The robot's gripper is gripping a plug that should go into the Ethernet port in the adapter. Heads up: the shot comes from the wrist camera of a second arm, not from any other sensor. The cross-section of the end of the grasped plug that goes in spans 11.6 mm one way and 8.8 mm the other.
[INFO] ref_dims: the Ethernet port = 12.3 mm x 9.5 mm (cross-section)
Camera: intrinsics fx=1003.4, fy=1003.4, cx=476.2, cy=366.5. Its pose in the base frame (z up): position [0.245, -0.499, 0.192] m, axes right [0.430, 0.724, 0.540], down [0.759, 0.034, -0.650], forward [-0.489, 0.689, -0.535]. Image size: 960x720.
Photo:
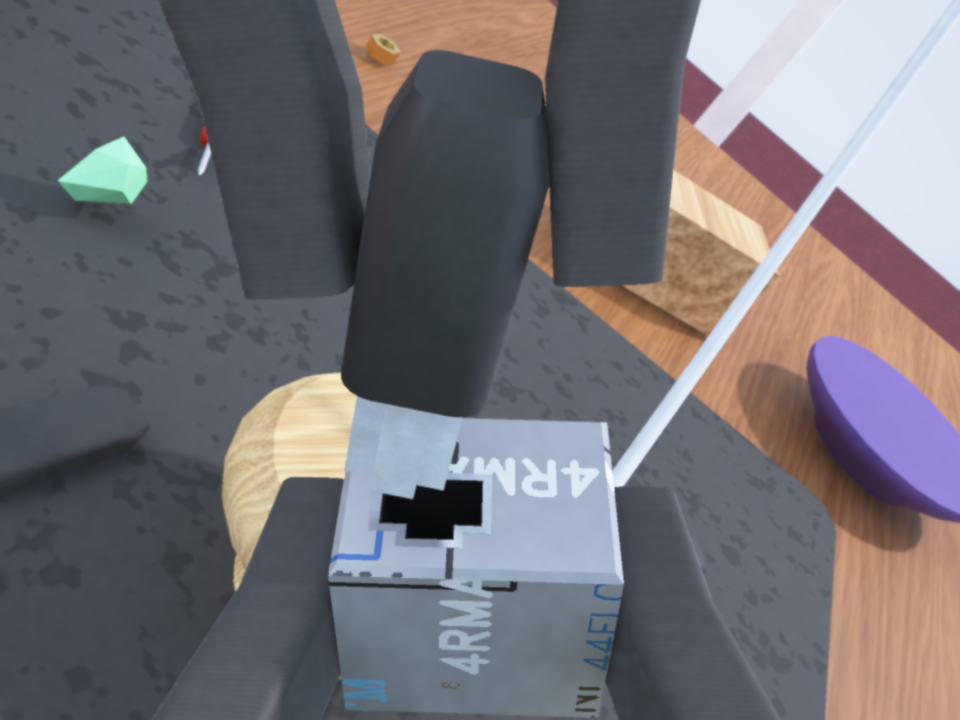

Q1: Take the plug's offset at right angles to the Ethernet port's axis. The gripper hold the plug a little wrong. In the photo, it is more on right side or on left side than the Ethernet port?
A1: Left side

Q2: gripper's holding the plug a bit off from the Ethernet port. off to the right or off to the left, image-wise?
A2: to the left

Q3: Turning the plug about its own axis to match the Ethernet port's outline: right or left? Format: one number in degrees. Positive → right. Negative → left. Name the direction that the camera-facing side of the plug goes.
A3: 3

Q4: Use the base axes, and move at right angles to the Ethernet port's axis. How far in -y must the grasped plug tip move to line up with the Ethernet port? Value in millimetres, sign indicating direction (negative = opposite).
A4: -2.9

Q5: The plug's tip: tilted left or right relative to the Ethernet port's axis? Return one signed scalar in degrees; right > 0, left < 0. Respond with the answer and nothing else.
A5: -10

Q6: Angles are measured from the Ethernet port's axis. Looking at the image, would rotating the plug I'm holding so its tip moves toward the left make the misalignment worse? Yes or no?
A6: Yes

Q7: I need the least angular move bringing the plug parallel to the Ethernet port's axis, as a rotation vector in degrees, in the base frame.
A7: [9, -5, 0]

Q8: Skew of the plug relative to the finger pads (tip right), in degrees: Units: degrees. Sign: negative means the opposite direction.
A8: -17

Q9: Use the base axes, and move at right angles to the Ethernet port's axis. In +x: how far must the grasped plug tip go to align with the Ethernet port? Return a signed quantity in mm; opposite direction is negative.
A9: 1.9

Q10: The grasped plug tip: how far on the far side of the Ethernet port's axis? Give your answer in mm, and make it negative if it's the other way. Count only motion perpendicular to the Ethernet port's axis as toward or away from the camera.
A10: 0.5

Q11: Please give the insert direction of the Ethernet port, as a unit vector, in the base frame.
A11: [0.24, 0.47, -0.85]

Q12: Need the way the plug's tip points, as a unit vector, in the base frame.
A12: [0.17, 0.32, -0.93]
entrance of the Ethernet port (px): (432, 501)
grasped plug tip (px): (397, 461)
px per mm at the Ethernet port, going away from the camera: 6.3
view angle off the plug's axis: 44°
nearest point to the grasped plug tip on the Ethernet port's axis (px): (431, 463)
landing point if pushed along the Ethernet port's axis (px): (399, 500)
